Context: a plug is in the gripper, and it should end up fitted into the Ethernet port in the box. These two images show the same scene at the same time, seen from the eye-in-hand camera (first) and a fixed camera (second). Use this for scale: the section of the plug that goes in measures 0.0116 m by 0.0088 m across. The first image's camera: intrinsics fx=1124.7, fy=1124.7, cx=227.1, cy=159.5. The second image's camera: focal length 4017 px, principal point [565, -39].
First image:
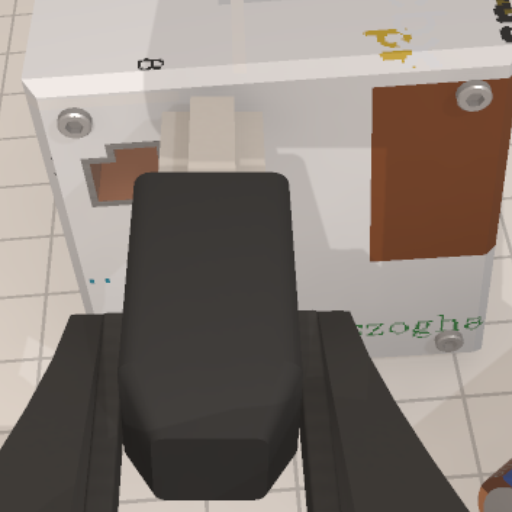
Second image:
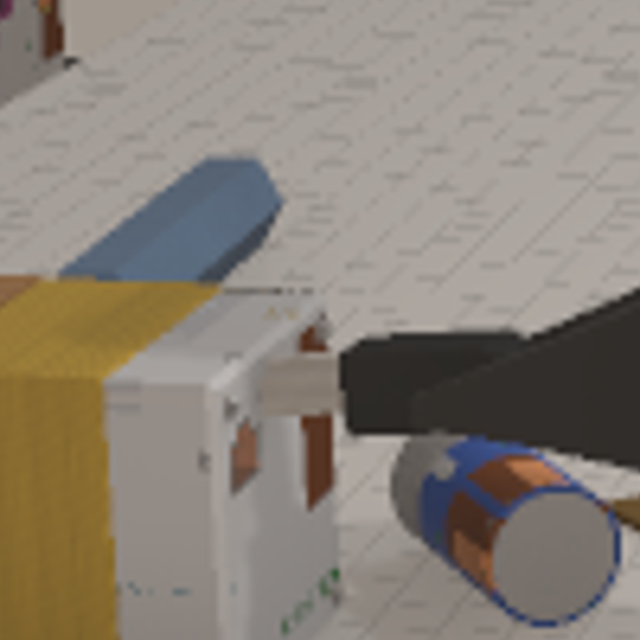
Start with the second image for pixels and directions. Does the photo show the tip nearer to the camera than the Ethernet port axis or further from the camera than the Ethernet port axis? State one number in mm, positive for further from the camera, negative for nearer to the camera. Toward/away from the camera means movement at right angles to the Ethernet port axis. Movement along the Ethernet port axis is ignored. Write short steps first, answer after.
The second image: tip at [272, 390], Ethernet port at [244, 459]
The first image: tip at [212, 132], Ethernet port at [141, 179]
Let g be the gap along the axis, d the offset away from the second image's camera, and s the offset downward in the second image
s ≈ -11.6 mm
In the second image it looks 3.9 mm out along the axis: 0.94 g + 0.34 d = 3.9
In the first image it looks 8.1 mm across the axis (right is positive): 0.99 d - 0.14 s = 8.1
Solving: g = 1.8 mm, d = 6.5 mm
=> 6.5
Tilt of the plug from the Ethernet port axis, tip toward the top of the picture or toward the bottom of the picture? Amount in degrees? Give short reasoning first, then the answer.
Tip at [272, 390]
20 mm back along its center line: [384, 384]
If it were straight, that would be at [385, 394]
The difference has a component of 10.1 px toward the top of the picture
At about 6.05 px/mm, that's 10.1 / 6.05 = 1.7 mm
Its tail end leans asin(1.7 / 20) = 5° that way, so its tip points toward the bottom of the picture
=> down, 5 degrees
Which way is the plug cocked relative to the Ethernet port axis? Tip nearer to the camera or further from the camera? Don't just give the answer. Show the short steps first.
If it were straight, the plug would be seen about 71° from end-on
It's seen about 69° from end-on
Its tail end leans 71 - 69 = 2° nearer to the camera, so its tip points further from the camera
=> further
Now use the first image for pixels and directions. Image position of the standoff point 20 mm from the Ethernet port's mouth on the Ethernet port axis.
[134, 308]
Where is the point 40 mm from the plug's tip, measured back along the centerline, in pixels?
[210, 409]
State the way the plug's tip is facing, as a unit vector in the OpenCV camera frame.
[-0.01, -0.64, 0.77]
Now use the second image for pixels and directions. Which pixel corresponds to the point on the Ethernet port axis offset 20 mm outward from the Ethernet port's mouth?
[359, 464]
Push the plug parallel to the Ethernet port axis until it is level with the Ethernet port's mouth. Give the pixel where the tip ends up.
[261, 389]
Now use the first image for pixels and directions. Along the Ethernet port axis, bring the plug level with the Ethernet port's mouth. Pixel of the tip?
[212, 121]
